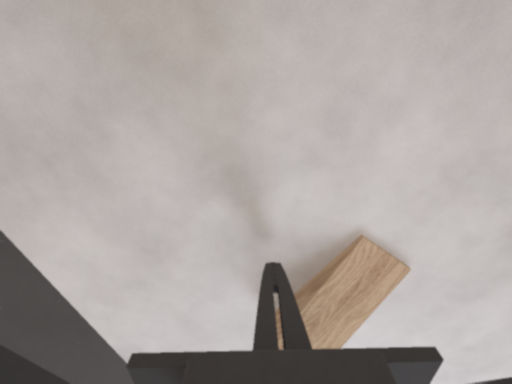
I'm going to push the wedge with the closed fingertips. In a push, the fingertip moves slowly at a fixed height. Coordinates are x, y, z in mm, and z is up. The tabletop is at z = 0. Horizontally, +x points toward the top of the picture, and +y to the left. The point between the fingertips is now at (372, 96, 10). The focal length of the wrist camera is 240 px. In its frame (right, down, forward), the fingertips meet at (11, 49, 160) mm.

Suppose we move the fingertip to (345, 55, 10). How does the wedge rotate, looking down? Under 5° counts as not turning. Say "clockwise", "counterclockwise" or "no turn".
clockwise

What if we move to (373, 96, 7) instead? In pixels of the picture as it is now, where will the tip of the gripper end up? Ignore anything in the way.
(272, 261)

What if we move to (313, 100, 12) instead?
(265, 326)

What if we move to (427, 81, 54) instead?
(321, 243)

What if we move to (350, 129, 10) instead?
(224, 290)
